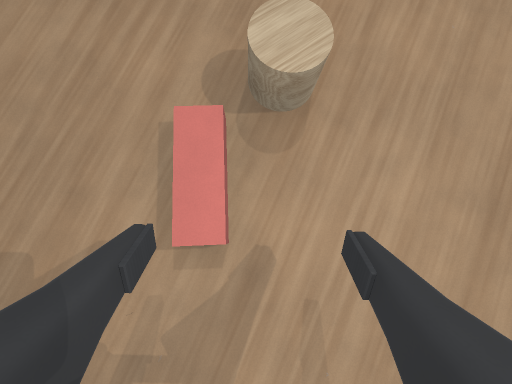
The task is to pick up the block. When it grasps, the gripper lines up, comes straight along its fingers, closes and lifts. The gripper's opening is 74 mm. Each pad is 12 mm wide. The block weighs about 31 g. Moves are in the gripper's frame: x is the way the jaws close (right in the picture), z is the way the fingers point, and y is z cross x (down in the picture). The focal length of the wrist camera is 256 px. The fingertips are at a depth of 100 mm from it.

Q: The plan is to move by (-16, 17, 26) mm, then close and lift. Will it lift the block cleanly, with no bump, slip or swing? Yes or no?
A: Yes
